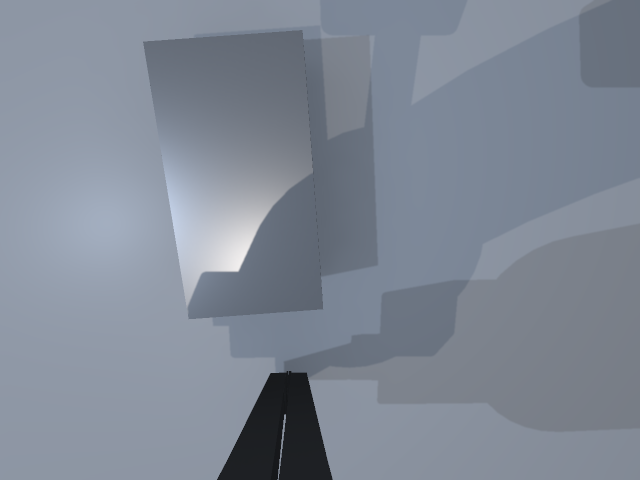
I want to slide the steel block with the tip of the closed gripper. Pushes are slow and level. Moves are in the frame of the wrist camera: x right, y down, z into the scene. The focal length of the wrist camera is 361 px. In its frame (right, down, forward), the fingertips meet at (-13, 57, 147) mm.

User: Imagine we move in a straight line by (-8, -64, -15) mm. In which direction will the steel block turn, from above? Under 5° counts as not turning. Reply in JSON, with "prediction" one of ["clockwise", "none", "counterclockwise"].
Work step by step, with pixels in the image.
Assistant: The push goes from (289, 380) to (262, 221).
In the image, it goes mostly up.
The center of mass is at (250, 183). Projected to the push's height, it's at (254, 181).
The push's line passes through the center of mass.
Pushing up, through the center of mass, slides it with almost no turn.
Answer: {"prediction": "none"}

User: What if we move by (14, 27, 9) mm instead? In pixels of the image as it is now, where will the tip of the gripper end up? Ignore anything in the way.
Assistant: (323, 435)
